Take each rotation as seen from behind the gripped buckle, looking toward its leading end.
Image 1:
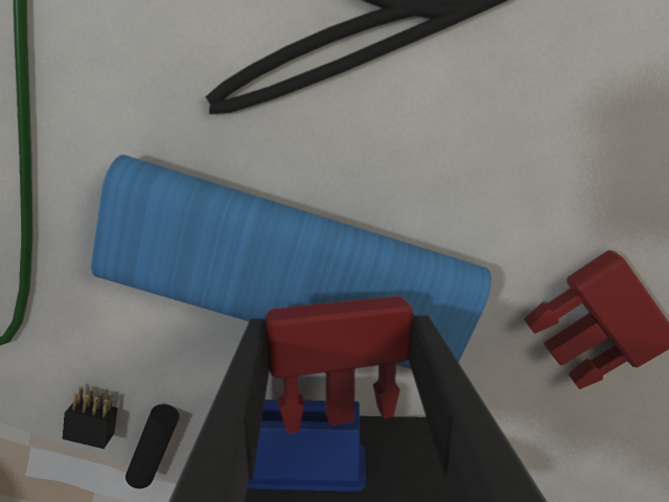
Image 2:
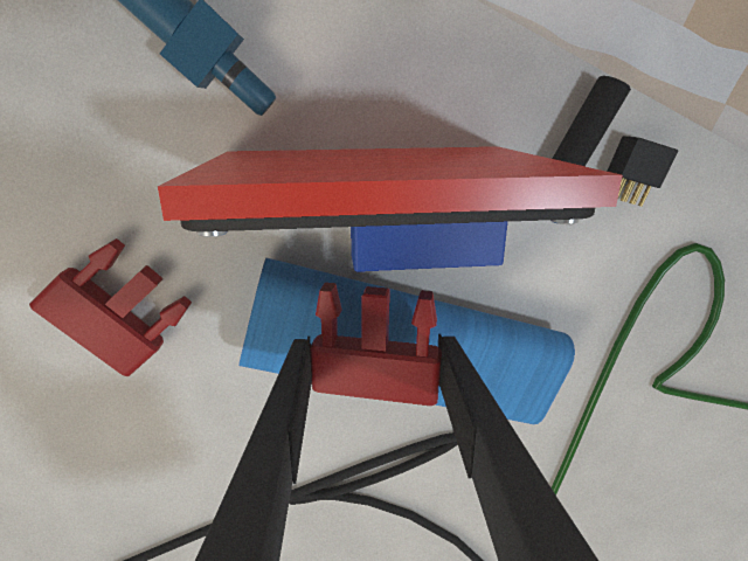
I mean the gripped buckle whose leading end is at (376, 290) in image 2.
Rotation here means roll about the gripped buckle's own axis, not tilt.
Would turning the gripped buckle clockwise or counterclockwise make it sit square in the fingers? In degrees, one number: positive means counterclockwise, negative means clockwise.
-12
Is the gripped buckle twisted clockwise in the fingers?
No
